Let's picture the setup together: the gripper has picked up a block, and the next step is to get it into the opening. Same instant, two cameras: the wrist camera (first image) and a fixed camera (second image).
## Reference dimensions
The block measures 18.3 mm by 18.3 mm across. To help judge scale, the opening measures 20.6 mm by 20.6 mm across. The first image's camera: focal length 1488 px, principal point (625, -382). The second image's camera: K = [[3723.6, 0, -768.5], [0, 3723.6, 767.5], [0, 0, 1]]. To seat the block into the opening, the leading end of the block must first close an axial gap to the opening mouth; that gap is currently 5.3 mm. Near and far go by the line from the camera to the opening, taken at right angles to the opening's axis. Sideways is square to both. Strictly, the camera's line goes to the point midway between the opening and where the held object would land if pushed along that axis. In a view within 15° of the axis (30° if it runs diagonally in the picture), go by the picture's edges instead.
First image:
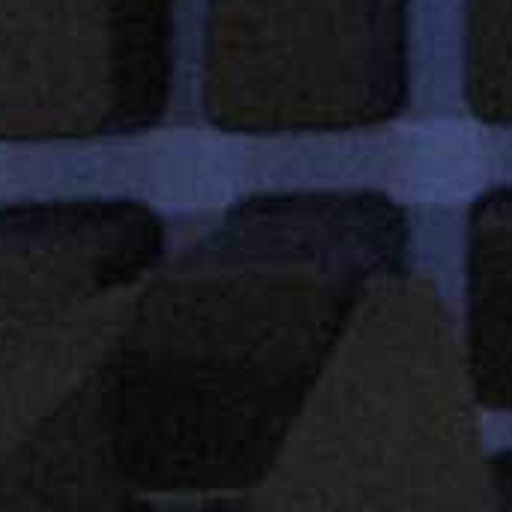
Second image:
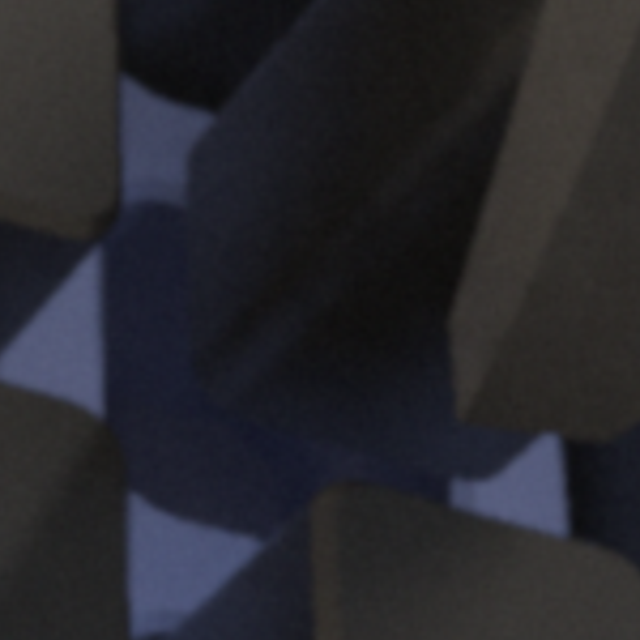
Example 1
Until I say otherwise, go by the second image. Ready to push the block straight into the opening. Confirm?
Yes. It's lined up and straight, so slide it straight in.
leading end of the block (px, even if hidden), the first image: (300, 301)
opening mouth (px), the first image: (314, 291)
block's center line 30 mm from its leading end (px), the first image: (236, 369)
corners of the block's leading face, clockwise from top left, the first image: (225, 222), (377, 216), (376, 382), (219, 388)
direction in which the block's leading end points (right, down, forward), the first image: [-0.02, 0.24, 0.97]
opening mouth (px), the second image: (284, 377)
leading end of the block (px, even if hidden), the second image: (338, 313)
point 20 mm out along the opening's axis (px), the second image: (504, 156)
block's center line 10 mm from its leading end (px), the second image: (447, 202)
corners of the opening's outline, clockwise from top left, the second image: (106, 172), (445, 272), (468, 588), (111, 491)
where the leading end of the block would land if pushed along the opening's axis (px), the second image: (284, 368)
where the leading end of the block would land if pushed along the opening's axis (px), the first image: (308, 291)
